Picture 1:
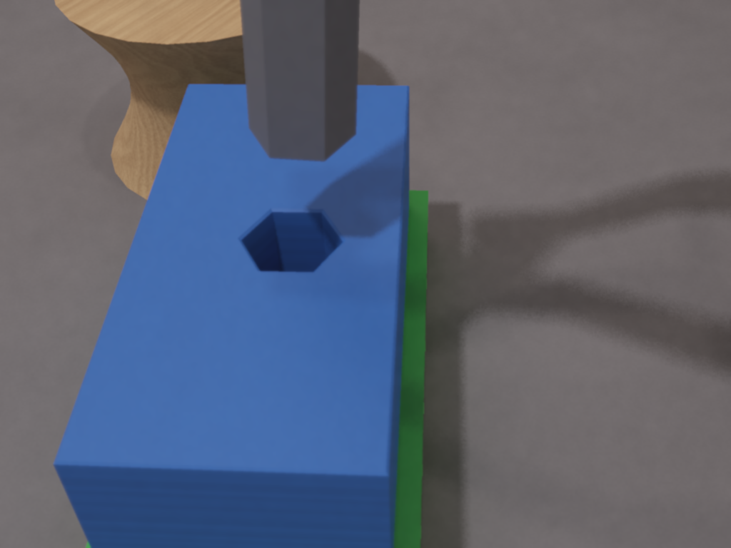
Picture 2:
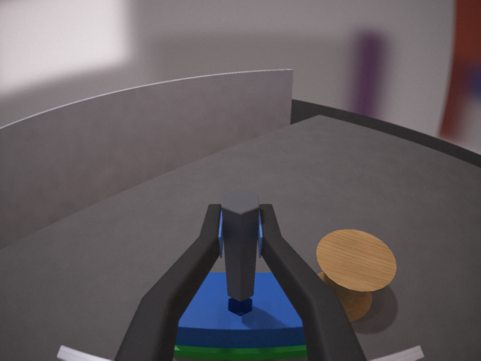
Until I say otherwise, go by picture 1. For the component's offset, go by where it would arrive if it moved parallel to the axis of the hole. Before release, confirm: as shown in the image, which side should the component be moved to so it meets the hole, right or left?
Left
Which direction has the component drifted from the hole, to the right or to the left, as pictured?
It has drifted to the right.
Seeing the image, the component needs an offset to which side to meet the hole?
The left
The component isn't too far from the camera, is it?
No, it isn't.
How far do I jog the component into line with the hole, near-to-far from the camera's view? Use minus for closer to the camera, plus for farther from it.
+0.7 mm
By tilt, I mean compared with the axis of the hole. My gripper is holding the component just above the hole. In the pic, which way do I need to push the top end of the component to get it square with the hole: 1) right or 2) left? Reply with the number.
2
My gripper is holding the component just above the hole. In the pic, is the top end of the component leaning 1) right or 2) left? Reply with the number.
1
